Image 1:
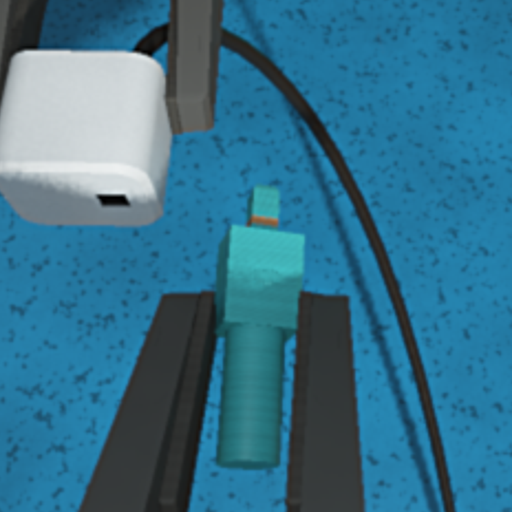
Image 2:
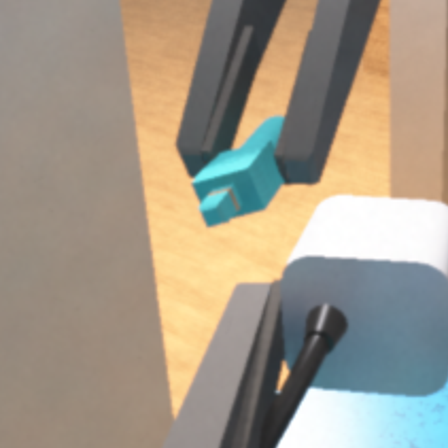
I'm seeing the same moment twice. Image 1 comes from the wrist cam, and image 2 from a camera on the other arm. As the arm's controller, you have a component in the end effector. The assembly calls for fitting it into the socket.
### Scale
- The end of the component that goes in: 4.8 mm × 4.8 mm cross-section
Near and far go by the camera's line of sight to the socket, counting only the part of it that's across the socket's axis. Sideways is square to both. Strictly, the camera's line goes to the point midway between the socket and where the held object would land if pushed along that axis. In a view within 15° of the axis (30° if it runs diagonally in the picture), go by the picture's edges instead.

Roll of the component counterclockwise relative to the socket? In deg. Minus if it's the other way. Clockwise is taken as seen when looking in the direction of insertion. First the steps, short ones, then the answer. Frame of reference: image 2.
Across its tip, its midline runs from (207, 209) to (214, 225)
Matched to the socket, that would run from (210, 209) to (211, 225)
So it's rolled about 19° clockwise
Answer: -19

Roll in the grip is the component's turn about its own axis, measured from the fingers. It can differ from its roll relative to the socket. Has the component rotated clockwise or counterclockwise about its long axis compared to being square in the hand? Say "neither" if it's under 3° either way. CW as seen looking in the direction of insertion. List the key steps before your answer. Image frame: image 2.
Across its tip, its midline runs from (207, 209) to (214, 225)
Square in the fingers, that would run from (210, 209) to (211, 225)
So it's rolled about 19° clockwise
Answer: clockwise

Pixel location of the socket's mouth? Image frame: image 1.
(113, 200)

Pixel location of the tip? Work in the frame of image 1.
(263, 189)

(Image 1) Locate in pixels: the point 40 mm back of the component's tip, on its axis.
(250, 414)

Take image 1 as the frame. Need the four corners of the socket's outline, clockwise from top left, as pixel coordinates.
(96, 194), (124, 194), (129, 205), (103, 205)

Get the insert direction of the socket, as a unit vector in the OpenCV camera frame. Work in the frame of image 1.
[0.00, -0.88, 0.47]

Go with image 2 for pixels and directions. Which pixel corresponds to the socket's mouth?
(355, 254)

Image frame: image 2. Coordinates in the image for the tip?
(211, 217)

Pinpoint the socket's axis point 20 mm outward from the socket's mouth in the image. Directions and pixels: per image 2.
(372, 211)

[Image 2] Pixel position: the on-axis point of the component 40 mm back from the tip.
(269, 145)

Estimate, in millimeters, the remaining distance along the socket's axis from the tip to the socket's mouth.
0.1 mm

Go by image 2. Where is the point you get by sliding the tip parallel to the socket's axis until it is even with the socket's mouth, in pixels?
(211, 217)

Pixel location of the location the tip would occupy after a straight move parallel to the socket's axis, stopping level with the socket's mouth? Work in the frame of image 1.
(263, 188)
